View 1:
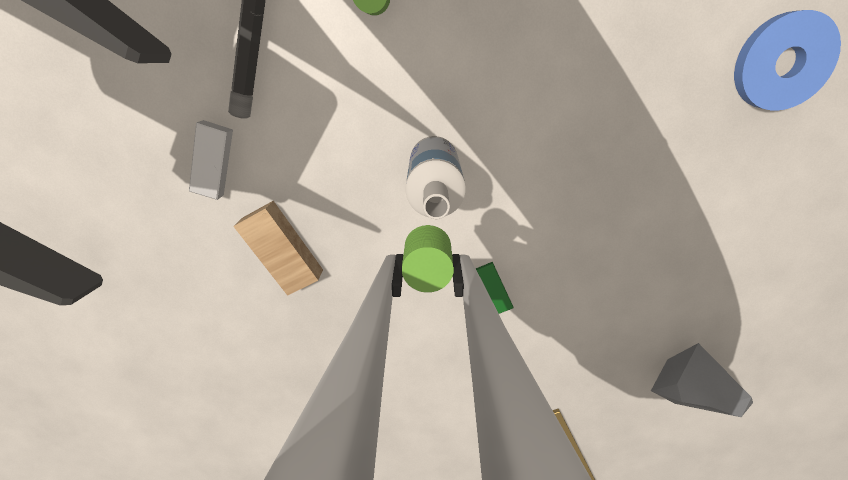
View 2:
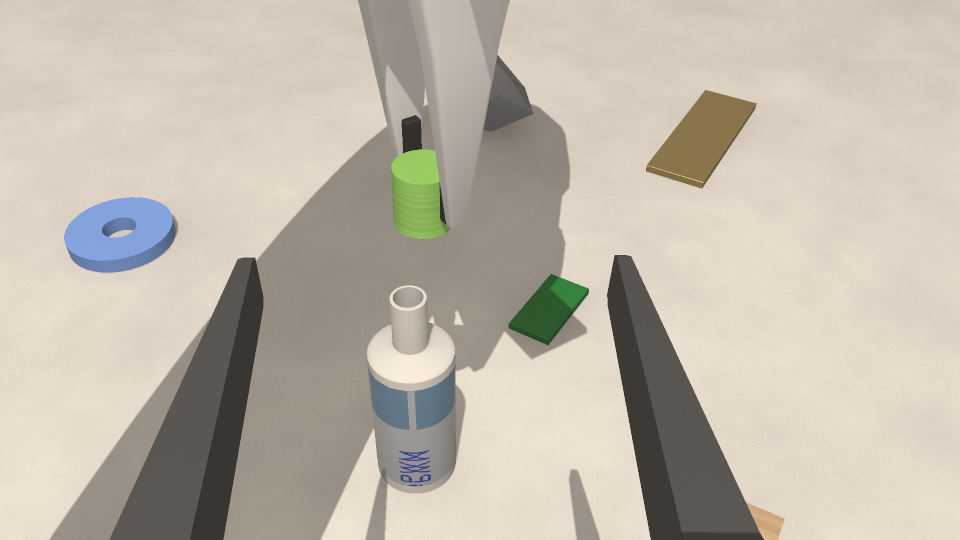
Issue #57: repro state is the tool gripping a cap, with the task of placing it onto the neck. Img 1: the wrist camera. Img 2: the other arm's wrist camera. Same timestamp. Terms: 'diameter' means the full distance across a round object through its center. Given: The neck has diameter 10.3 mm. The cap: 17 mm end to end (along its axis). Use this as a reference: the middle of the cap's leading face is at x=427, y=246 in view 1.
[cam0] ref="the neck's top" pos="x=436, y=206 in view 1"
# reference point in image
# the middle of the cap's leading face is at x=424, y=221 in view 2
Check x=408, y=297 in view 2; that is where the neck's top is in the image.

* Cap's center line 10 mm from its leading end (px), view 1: x=427, y=260
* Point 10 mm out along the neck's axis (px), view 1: x=436, y=216
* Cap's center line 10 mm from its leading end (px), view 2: x=423, y=188
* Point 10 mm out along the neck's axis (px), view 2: x=406, y=269
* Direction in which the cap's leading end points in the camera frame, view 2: [-0.02, 0.76, 0.65]
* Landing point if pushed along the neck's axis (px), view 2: x=426, y=298
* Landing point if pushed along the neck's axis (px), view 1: x=427, y=216
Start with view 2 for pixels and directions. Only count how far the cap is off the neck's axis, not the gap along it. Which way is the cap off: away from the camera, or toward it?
toward
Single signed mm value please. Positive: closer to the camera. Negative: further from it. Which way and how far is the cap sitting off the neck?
1.0
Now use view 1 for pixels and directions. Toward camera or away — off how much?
3.9 mm away from the camera.
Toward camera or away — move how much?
3.9 mm toward the camera.
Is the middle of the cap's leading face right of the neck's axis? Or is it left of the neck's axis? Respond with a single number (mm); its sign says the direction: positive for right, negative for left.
-3.4
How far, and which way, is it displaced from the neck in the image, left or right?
3.4 mm left
